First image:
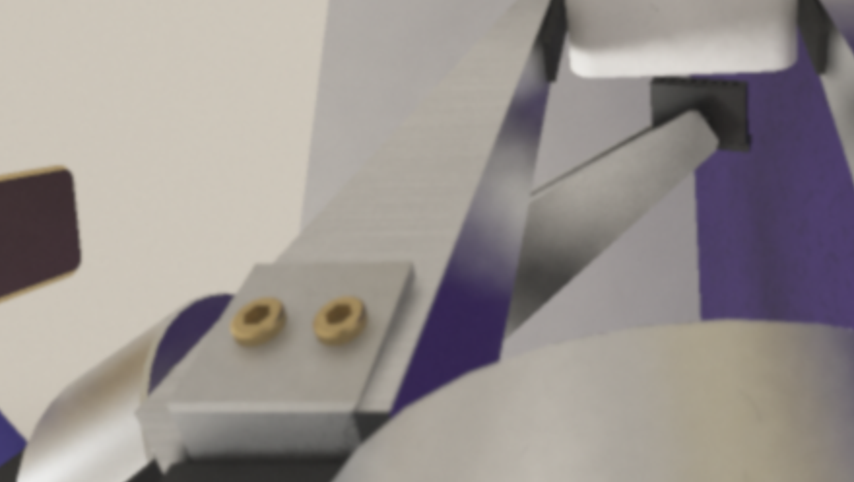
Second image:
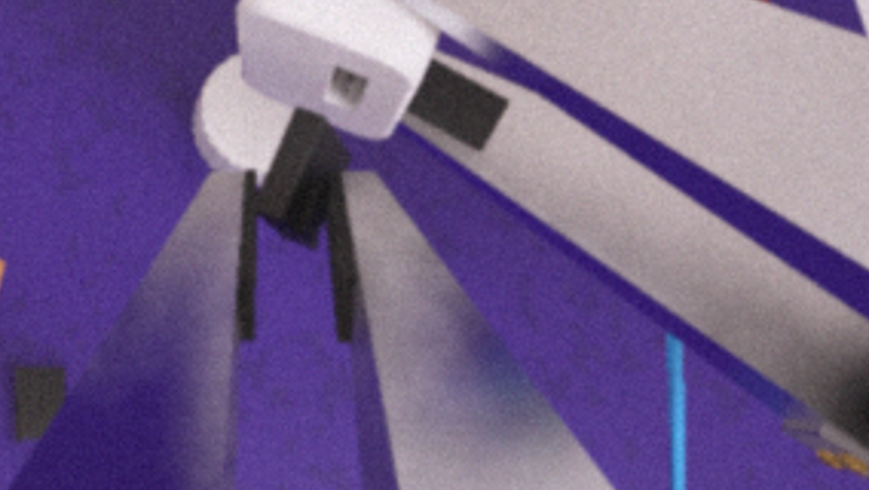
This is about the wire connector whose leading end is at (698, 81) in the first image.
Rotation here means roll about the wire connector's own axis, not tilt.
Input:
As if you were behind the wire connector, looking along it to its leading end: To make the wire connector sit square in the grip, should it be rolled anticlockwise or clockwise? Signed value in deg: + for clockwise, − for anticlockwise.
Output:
14

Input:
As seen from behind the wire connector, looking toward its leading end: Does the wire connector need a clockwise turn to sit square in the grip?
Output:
Yes

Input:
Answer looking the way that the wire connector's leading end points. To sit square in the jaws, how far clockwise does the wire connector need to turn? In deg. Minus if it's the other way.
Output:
14

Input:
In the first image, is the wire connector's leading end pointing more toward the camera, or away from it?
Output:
Toward

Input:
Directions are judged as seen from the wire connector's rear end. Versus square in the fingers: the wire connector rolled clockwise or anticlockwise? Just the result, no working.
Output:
Anticlockwise
